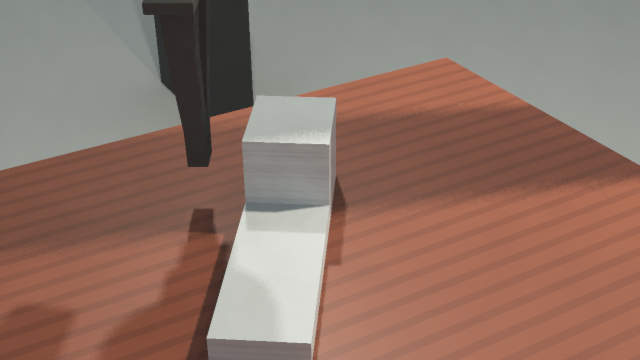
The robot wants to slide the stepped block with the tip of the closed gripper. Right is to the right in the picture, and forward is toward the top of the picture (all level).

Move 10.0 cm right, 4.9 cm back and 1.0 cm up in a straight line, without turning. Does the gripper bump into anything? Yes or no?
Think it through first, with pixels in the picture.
Path of the gripper's tip: (200, 158) to (386, 189)
Height above the table: 2.7 cm to 3.7 cm
After 2.4 cm, a finger hits the stepped block at (242, 139).
Answer: Yes
